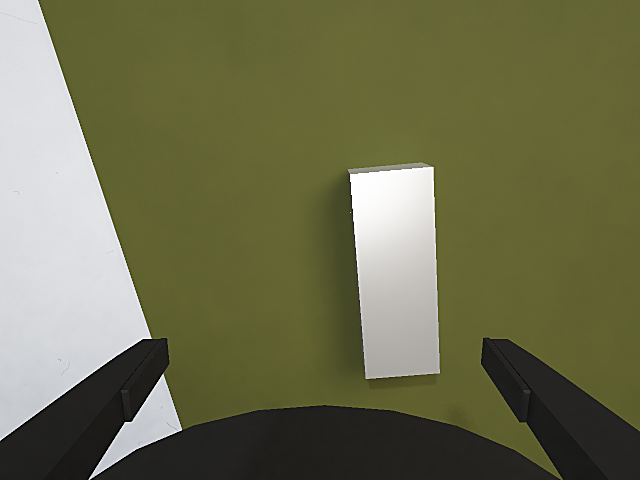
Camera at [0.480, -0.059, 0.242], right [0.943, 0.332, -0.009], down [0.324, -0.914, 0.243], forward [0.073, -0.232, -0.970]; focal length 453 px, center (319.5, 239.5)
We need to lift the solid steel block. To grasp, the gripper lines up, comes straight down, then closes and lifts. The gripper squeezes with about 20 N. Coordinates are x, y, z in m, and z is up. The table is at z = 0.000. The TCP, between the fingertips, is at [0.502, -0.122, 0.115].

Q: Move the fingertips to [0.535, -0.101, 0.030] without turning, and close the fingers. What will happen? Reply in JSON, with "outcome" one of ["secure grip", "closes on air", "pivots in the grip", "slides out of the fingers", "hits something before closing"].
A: {"outcome": "closes on air"}

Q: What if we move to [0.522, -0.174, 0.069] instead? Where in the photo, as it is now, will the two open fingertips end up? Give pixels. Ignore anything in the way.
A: [217, 416] and [437, 416]

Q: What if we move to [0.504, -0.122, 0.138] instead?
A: [147, 394] and [518, 395]
